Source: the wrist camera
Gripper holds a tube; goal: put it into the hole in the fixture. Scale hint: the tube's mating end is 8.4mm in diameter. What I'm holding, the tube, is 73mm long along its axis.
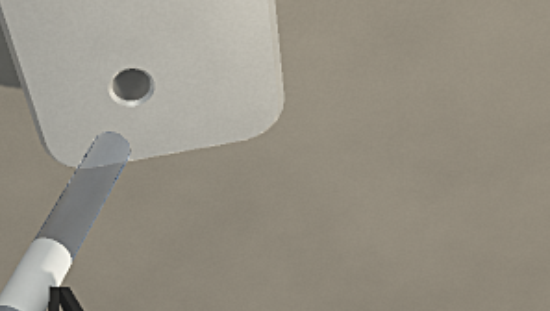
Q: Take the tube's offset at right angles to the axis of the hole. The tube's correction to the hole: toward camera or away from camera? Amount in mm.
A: Away from camera, 6.1 mm.
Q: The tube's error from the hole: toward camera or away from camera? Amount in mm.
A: Toward camera, 6.1 mm.
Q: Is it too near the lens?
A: Yes
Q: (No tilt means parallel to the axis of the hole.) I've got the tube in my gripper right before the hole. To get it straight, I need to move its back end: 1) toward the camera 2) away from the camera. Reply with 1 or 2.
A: 2
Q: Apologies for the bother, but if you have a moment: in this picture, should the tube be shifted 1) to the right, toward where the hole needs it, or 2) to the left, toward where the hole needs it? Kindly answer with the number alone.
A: 1
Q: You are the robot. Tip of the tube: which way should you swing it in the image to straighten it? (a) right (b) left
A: b
